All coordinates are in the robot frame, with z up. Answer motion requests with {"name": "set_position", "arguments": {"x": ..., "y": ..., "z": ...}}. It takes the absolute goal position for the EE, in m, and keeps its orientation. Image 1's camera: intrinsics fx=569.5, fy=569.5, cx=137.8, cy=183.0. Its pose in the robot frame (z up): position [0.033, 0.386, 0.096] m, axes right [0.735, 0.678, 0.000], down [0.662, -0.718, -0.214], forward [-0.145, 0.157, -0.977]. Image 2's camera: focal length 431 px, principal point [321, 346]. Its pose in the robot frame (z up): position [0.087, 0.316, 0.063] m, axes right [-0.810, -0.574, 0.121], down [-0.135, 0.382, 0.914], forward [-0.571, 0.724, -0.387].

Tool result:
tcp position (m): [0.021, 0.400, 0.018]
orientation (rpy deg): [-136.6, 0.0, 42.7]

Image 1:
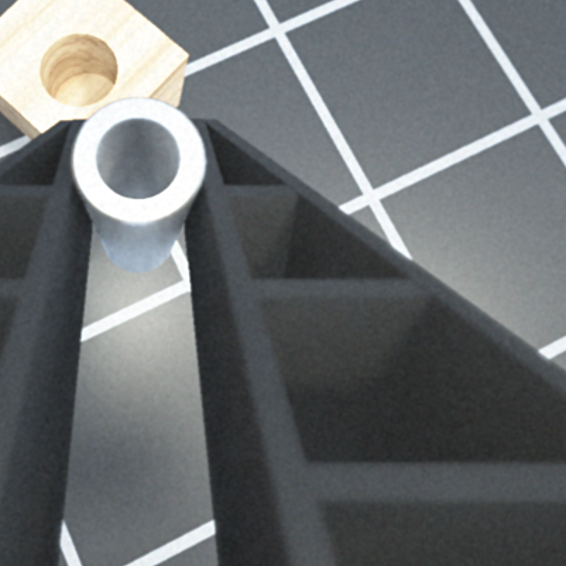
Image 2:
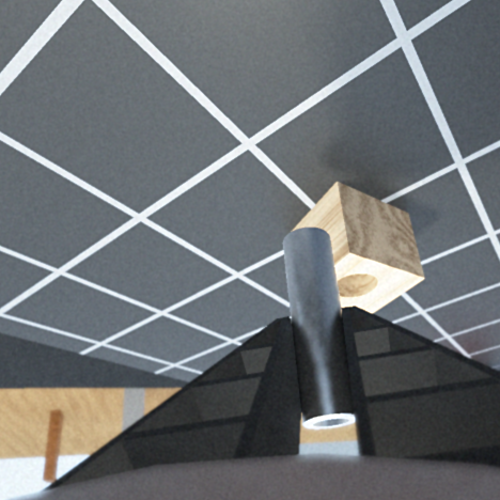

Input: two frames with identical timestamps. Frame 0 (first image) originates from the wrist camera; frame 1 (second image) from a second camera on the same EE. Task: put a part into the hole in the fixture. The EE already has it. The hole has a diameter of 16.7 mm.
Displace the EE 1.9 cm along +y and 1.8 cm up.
{"name": "set_position", "arguments": {"x": 0.021, "y": 0.419, "z": 0.036}}

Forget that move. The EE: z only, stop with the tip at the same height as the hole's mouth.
{"name": "set_position", "arguments": {"x": 0.021, "y": 0.400, "z": 0.014}}
